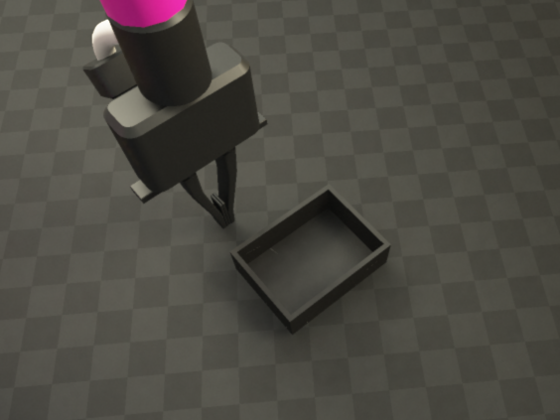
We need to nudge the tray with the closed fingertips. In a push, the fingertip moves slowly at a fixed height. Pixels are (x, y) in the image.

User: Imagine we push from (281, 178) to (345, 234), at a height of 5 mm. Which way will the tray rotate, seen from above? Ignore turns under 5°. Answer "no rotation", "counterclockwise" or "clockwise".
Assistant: clockwise
